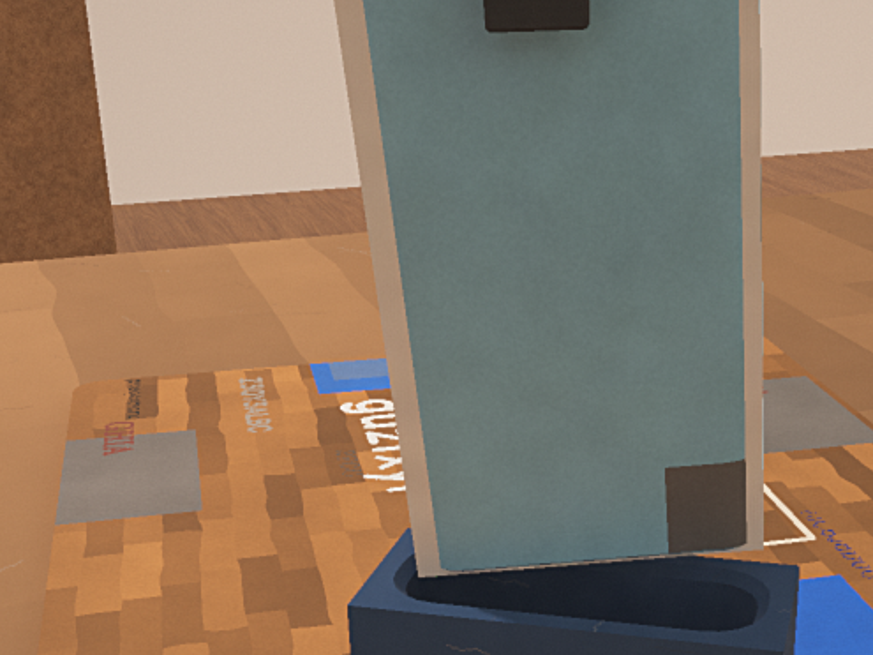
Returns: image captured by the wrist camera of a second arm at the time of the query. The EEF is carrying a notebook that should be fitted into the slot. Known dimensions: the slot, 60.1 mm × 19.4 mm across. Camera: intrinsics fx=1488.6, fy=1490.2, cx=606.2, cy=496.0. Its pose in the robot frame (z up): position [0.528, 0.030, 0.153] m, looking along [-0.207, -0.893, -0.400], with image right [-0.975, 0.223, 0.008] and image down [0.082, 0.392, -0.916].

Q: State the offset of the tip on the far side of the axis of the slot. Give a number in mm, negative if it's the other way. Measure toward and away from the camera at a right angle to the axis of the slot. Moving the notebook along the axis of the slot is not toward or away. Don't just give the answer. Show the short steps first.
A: Tip at (592, 537), slot at (580, 584)
Gap along the axis ≈ 4.9 mm
Pushed straight in, it lands at (592, 562)
Its miss has a component of 22.1 px farther from the camera
Scale that way ≈ 2.61 px/mm
Offset = 22.1 / 2.61 = 8.5 mm
Answer: 8.5
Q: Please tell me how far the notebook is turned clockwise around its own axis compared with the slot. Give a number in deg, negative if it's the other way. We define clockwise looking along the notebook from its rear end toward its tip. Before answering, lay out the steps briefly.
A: Across its tip, its midline runs from (424, 550) to (759, 523)
Matched to the slot, that would run from (431, 528) to (760, 546)
So it's rolled about 15° counterclockwise
Answer: -15
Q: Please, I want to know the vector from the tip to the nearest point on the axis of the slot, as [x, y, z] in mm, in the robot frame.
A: [3.8, 7.8, 0.0]
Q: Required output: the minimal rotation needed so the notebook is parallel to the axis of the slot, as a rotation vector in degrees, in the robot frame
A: [6, -5, 0]
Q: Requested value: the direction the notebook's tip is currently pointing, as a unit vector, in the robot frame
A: [-0.09, -0.10, -0.99]
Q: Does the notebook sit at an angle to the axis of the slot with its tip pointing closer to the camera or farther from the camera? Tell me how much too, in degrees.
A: Farther, 7°
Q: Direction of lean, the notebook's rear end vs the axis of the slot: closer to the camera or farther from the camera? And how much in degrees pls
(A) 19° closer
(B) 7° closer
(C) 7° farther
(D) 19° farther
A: B
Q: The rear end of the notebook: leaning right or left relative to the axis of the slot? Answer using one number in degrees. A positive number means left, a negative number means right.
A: 4
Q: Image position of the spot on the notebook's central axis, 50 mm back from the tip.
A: (571, 265)
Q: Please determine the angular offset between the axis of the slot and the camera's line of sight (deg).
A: 63°
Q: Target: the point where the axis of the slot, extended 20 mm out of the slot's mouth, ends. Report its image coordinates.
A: (580, 475)
